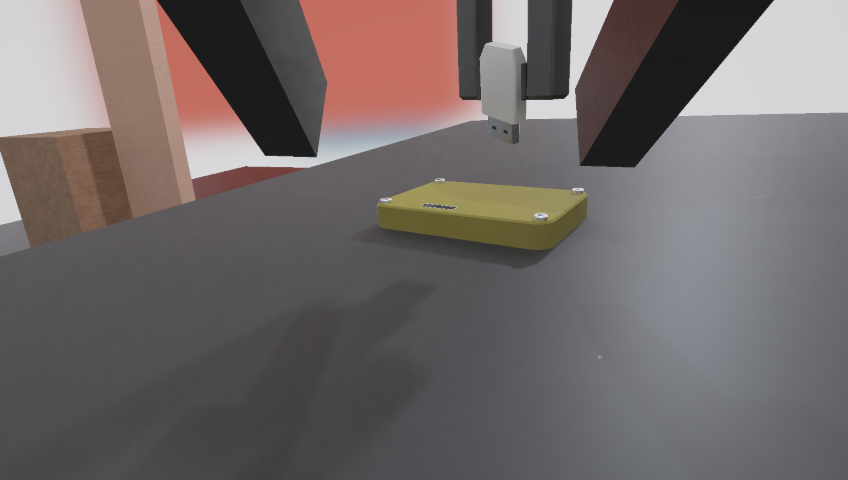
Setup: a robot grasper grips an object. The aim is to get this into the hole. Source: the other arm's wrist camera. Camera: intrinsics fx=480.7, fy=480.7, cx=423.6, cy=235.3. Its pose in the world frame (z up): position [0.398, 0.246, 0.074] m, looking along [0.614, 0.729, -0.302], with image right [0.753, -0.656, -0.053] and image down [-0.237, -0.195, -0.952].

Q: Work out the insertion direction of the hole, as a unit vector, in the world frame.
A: [0.00, 0.00, -1.00]
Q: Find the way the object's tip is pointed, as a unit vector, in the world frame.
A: [0.22, 0.18, -0.96]
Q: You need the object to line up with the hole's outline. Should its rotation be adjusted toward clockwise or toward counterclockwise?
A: It should be adjusted toward counterclockwise.
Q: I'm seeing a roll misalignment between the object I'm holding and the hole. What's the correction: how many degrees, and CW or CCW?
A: 23.6° CCW
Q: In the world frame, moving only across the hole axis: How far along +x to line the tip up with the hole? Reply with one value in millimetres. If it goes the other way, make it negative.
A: -25
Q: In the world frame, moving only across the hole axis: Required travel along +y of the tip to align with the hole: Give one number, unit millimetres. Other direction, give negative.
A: 18
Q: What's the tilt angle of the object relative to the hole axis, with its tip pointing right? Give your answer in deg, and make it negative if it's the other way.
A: 1.5
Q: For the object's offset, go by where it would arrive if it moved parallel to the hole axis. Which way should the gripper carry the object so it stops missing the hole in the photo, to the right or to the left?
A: It should carry it to the left.
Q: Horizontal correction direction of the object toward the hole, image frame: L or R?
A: L
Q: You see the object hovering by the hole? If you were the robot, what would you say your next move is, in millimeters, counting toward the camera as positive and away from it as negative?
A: +6 mm
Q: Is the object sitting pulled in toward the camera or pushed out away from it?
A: Pushed out away from the camera, 6 mm.
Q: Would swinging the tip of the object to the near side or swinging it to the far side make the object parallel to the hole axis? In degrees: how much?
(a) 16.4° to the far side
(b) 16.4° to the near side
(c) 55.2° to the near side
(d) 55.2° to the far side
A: b
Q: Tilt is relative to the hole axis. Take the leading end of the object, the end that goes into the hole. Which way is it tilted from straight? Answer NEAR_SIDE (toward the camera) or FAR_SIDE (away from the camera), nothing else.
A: FAR_SIDE
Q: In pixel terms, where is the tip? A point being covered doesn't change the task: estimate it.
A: (503, 138)
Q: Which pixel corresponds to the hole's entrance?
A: (438, 206)
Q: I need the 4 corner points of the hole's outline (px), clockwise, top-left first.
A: (419, 206), (425, 203), (457, 207), (452, 209)
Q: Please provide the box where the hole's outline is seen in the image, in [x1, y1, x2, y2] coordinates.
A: [419, 203, 457, 209]
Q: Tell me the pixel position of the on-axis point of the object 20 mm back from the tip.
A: (503, 95)
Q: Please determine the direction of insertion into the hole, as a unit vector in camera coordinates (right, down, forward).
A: [0.05, 0.95, 0.30]
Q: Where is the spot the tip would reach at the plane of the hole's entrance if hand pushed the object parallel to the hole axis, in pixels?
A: (503, 201)
